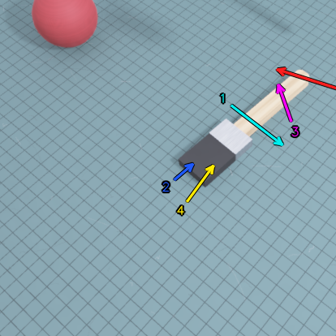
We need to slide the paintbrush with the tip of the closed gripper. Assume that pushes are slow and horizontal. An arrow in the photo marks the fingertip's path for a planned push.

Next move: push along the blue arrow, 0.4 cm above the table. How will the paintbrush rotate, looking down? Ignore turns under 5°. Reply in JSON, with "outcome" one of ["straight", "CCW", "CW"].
{"outcome": "straight"}
